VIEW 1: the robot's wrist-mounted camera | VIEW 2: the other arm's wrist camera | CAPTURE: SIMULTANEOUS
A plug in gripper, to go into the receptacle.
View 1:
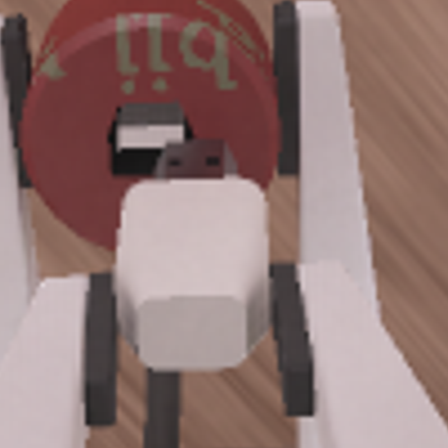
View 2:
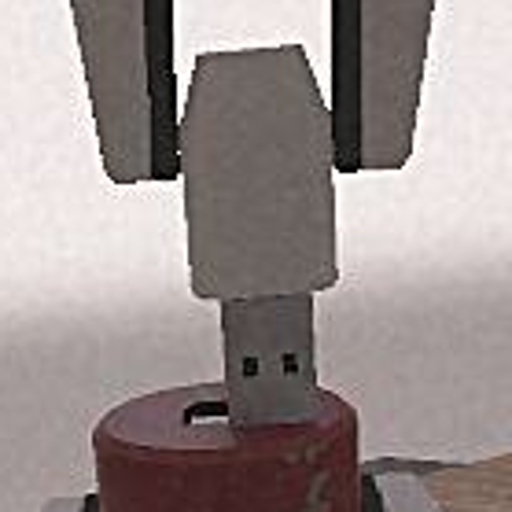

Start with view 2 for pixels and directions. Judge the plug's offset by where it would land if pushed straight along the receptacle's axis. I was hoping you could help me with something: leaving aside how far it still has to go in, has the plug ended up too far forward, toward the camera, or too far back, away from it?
forward
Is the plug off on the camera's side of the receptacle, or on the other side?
the camera's side
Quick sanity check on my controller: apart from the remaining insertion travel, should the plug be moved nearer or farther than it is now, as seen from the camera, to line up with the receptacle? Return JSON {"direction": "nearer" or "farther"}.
{"direction": "farther"}
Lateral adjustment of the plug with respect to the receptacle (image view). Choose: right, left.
Left
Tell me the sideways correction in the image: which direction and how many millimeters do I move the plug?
Left, 4.3 mm
